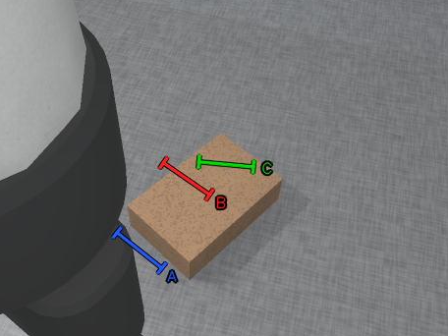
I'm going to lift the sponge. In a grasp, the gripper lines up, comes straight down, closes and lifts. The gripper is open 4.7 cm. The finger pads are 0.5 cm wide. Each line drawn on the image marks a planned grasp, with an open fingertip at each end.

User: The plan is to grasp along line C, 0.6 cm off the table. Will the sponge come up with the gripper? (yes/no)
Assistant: no
